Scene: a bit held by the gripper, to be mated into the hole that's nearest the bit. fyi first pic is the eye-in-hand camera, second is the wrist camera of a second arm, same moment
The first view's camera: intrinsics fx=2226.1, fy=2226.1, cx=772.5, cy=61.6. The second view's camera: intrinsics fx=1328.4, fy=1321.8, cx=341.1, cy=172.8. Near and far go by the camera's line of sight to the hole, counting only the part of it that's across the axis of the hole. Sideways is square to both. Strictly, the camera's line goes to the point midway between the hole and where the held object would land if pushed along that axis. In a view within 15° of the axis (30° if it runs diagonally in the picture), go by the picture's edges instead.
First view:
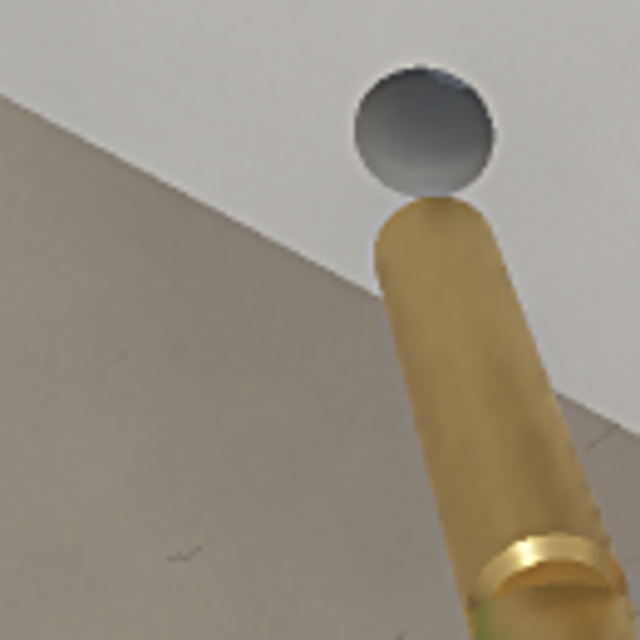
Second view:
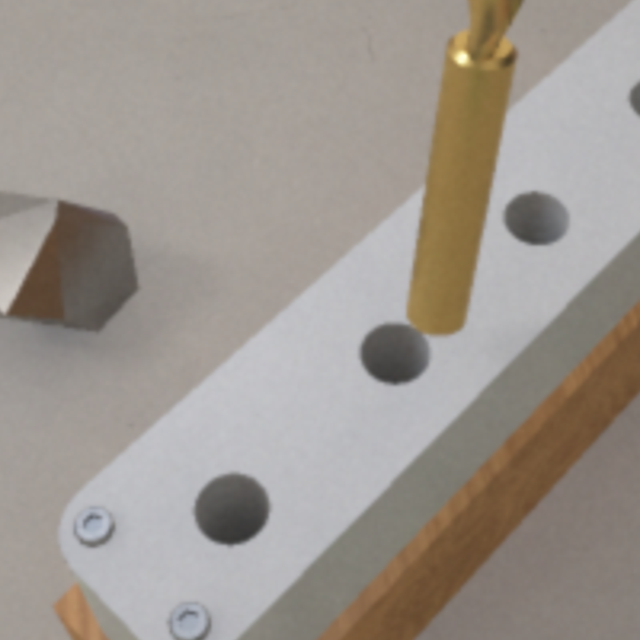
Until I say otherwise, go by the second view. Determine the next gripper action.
Swing the bit's back end 5° left and 15° towards the camera, pivoting on its leading end. Shift the bit 5.4 mm left and 0.8 mm towards the camera. Then guide it straight in.
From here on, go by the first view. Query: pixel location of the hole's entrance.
(423, 133)
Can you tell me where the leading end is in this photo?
(433, 247)
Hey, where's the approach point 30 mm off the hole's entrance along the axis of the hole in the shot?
(347, 308)
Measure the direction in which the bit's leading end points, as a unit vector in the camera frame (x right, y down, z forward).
[-0.27, -0.34, 0.90]
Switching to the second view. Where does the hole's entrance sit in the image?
(395, 353)
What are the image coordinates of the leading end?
(435, 318)
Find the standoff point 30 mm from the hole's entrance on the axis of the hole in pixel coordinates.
(397, 233)
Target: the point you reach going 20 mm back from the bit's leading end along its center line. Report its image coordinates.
(454, 206)
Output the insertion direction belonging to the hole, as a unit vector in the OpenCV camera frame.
[0.02, 0.60, 0.80]
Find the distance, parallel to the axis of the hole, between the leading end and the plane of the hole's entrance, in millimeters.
8.5 mm
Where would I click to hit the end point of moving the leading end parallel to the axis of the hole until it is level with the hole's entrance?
(433, 349)
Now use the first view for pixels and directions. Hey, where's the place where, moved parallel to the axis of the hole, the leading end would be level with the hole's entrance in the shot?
(450, 201)
